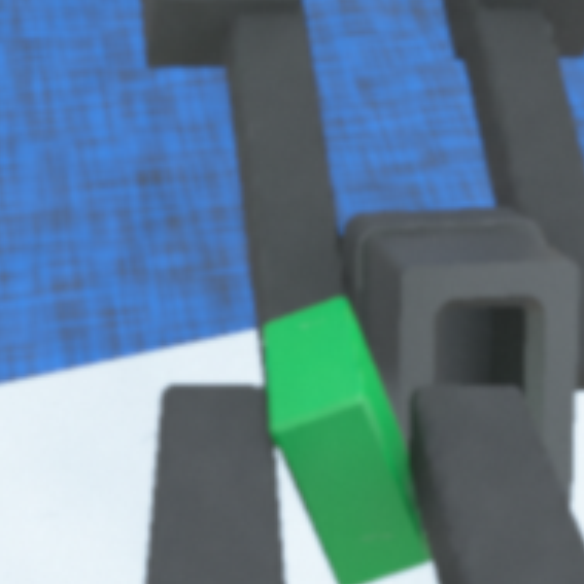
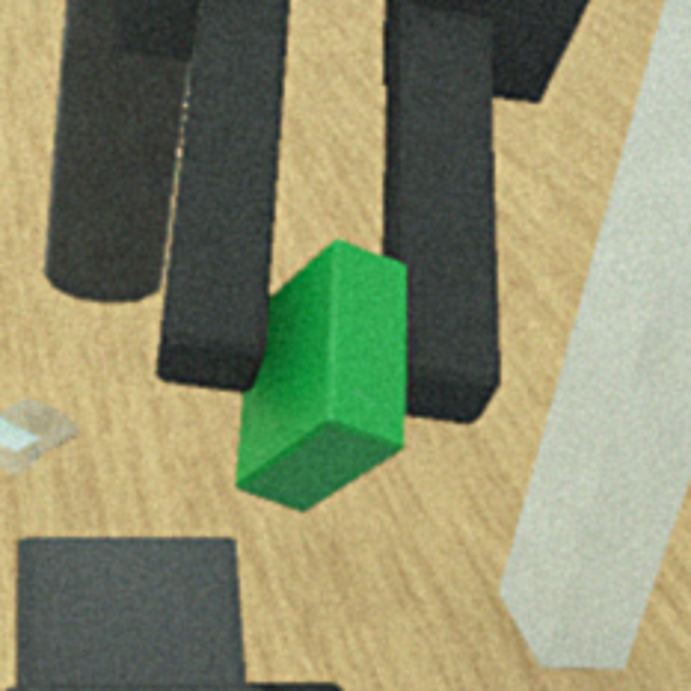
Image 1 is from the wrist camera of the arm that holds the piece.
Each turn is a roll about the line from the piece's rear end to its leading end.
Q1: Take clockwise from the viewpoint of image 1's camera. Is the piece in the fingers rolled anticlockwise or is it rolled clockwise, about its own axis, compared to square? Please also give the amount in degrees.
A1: Anticlockwise, 22.0°
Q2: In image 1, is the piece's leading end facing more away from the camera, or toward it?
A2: Away
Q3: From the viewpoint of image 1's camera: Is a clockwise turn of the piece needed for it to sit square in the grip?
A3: Yes
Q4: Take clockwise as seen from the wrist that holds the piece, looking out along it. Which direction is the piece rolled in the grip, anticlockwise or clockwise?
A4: Anticlockwise
